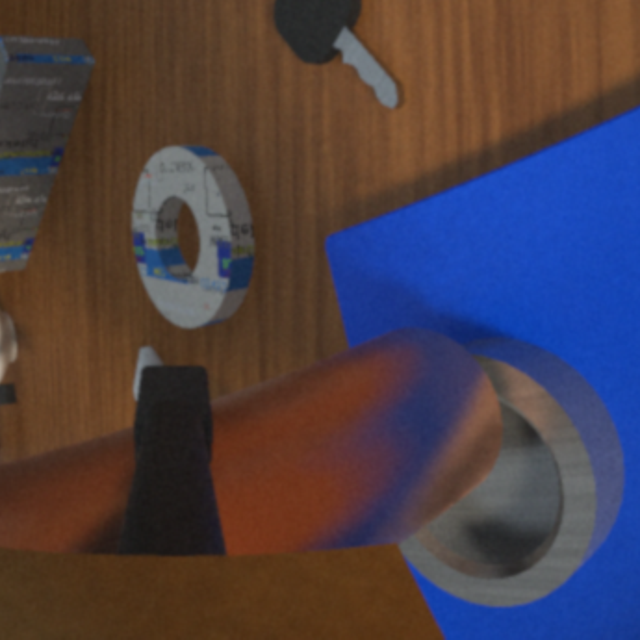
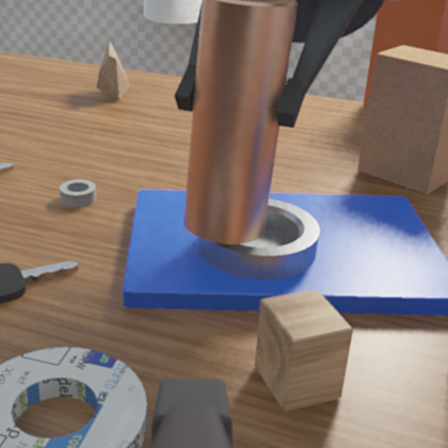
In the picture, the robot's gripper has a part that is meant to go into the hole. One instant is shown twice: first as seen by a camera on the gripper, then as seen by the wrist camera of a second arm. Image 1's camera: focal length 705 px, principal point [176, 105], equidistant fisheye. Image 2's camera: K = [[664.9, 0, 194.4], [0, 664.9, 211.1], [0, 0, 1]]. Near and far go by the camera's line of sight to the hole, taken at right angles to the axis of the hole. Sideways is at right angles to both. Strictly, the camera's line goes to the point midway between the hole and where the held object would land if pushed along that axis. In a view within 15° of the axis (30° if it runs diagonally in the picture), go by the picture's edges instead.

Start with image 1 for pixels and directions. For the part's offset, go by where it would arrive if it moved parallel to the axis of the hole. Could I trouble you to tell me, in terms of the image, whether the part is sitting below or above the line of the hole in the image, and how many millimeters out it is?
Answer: Above, 16.1 mm
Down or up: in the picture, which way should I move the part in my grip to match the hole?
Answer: down
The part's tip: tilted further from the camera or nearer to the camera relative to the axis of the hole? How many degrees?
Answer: 0.8 degrees further
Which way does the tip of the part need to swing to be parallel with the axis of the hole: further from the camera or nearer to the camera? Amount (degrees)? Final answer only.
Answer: 0.8 degrees nearer
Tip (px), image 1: [422, 415]
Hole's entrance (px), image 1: [470, 486]
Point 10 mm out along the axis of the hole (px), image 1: [435, 508]
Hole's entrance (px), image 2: [258, 224]
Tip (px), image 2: [223, 224]
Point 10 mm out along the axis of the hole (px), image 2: [260, 203]
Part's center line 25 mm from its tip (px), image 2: [230, 168]
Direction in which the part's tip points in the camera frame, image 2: [-0.09, 0.90, 0.43]
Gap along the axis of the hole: 2.5 mm
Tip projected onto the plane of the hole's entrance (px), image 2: [223, 229]
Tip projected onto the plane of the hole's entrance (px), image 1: [430, 411]
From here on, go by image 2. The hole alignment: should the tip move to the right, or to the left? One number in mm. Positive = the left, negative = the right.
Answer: -14.4
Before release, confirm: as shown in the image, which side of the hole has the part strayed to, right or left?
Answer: Left
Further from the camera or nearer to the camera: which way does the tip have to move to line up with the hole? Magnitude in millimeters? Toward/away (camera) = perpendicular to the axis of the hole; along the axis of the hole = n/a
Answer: 7.1 mm further
